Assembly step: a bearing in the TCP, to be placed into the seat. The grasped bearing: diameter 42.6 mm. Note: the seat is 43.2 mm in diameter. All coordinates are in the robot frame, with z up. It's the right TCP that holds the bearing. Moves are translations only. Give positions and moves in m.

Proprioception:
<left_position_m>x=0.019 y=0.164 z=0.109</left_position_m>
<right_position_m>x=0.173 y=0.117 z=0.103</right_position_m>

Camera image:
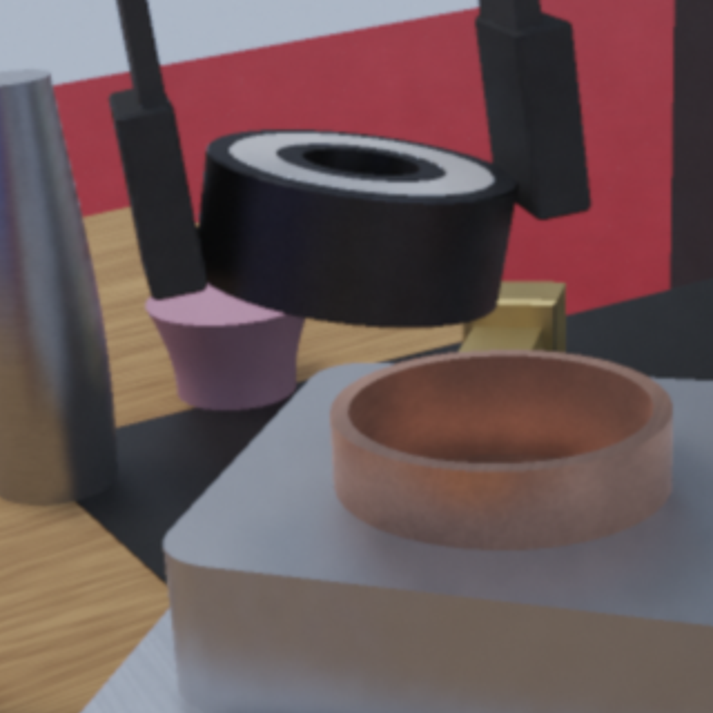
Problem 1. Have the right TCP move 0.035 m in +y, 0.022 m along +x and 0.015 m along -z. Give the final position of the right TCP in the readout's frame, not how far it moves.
x=0.195 y=0.152 z=0.088
